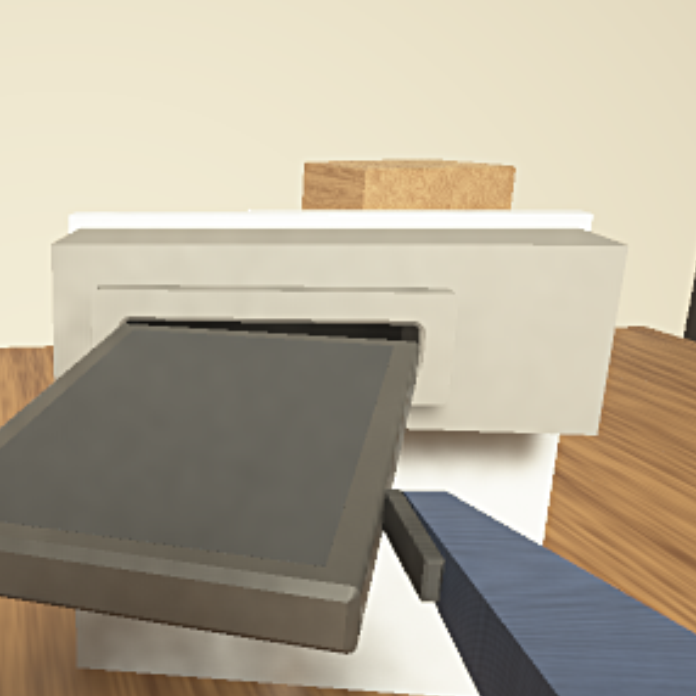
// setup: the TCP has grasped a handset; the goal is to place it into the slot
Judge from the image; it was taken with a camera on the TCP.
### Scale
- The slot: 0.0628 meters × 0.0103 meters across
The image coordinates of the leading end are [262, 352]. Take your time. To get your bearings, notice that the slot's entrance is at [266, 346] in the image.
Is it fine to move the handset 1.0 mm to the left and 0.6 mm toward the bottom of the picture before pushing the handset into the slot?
Not yet. That move goes the wrong way. Tilt the handset's tail end 10° to the right and 5° toward the top of the picture, pivoting on its leading end. Move the handset 1.0 mm to the right and 0.6 mm toward the bottom of the picture. Then slide it straight in.

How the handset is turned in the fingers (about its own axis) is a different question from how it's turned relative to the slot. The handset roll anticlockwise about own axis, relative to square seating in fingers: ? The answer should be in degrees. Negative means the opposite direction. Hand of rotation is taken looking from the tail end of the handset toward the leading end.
1

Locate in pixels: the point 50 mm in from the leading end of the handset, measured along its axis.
[202, 439]

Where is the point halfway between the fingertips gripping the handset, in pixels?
[141, 505]

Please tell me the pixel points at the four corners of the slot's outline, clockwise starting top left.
[122, 320], [421, 325], [417, 374], [122, 366]

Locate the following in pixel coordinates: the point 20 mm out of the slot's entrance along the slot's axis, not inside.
[266, 368]

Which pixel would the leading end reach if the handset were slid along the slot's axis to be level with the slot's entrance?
[262, 343]

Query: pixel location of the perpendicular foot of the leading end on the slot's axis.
[266, 355]

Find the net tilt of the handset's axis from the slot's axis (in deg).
12°
